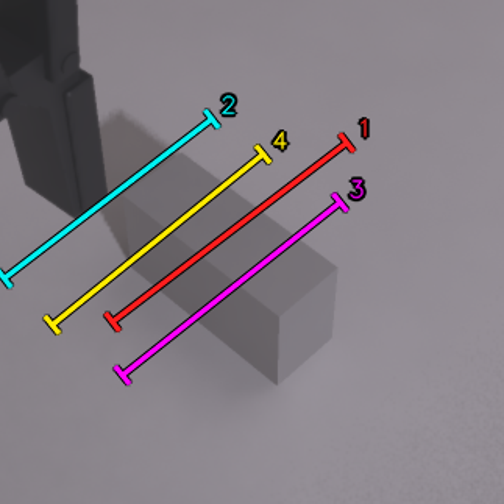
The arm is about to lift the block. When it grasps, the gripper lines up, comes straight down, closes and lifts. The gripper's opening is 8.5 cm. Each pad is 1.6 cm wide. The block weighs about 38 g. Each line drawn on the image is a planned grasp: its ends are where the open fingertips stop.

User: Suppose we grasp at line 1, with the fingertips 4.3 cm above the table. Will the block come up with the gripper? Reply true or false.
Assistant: false
